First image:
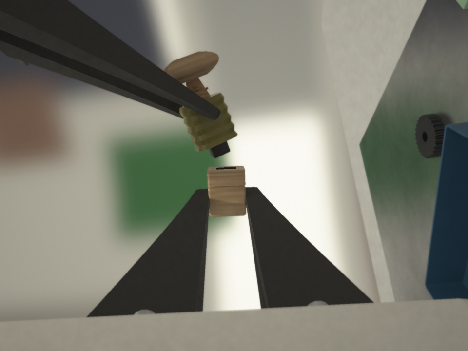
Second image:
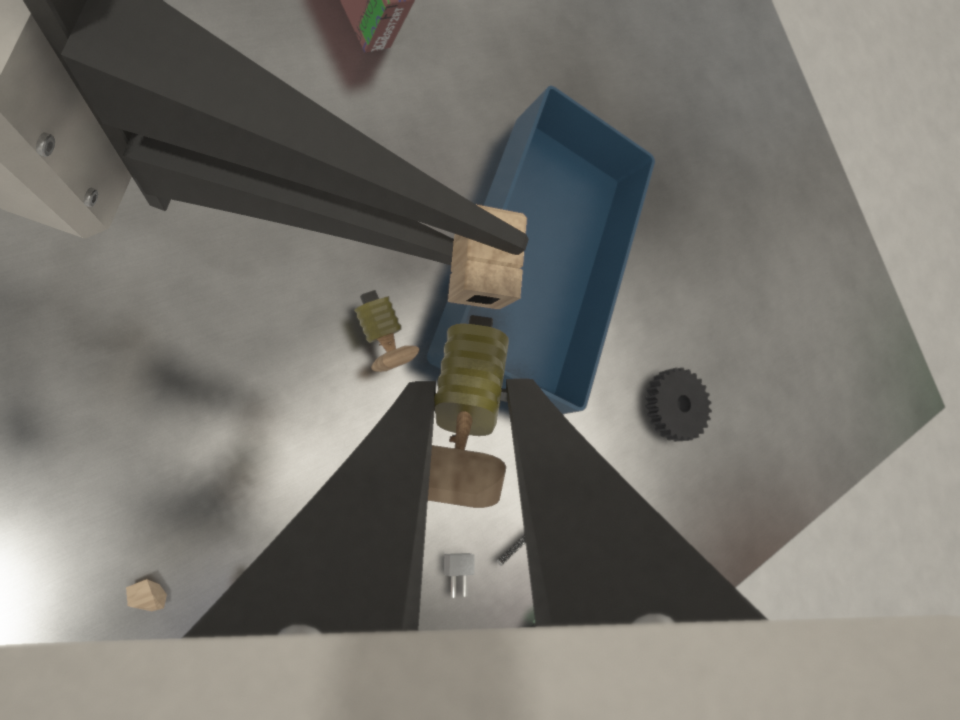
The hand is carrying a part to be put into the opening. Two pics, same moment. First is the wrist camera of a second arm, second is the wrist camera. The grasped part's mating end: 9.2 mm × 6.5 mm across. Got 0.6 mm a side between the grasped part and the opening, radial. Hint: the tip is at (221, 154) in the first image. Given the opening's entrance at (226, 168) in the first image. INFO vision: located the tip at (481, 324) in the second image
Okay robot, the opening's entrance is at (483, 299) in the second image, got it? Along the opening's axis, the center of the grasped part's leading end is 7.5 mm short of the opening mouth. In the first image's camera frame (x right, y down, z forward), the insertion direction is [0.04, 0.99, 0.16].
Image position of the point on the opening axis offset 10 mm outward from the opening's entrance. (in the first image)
(225, 148)

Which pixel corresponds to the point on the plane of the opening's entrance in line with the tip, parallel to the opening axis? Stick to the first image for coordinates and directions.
(221, 168)

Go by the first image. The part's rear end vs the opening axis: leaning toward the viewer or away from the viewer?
toward

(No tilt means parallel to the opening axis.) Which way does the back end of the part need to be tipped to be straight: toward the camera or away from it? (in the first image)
The back end needs to be tipped away from the camera.

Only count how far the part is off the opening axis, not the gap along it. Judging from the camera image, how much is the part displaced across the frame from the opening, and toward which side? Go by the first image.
2 mm toward the left

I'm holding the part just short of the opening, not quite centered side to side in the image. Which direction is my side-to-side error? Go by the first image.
Leftward.

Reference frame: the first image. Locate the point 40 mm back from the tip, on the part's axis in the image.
(191, 77)

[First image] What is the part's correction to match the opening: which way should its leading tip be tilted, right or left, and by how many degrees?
Left, 18.3 degrees

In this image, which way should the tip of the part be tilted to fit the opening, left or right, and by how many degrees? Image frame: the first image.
Left, 18.3 degrees

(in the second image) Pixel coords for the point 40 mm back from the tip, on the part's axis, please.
(457, 461)

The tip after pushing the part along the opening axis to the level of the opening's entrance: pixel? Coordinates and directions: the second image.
(483, 298)

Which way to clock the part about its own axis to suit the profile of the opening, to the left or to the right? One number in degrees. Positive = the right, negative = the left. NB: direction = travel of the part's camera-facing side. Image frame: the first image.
-17.8

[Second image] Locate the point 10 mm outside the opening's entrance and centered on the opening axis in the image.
(479, 334)

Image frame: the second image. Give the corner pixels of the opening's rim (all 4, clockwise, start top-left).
(465, 301), (475, 294), (501, 298), (490, 304)

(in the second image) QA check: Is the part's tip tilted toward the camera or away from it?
The tip is tilted 20.4° away from the camera.

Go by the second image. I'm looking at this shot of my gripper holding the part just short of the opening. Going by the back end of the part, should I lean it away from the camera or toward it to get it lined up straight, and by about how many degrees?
Away from the camera, 20.4°

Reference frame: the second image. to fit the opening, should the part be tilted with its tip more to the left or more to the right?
left
